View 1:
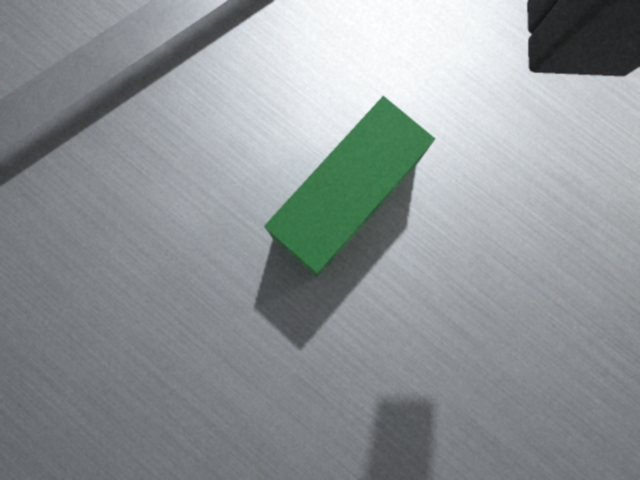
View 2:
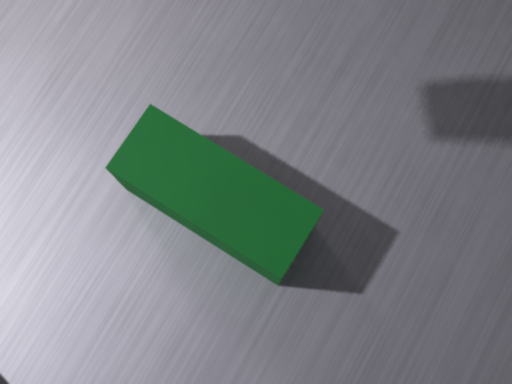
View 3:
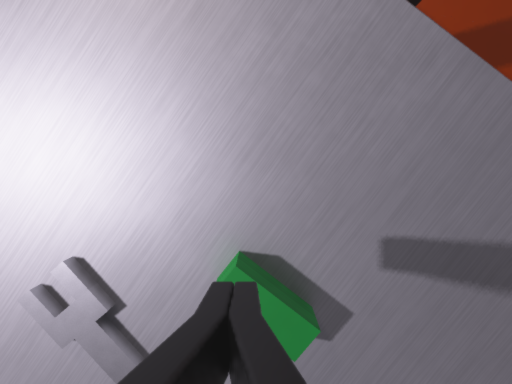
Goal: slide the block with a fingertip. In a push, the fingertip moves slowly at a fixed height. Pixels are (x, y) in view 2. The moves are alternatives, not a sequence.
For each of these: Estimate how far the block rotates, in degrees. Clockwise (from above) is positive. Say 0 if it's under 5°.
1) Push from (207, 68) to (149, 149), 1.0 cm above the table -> -26
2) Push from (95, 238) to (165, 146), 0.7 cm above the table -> 42
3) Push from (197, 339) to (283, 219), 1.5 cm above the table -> -42
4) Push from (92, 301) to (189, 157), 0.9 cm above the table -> 47
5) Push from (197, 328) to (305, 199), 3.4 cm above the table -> -48
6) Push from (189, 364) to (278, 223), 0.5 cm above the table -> -42
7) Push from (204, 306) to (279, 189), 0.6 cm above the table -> -56
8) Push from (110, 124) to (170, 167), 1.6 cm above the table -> 0
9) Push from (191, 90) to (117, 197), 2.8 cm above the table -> -52
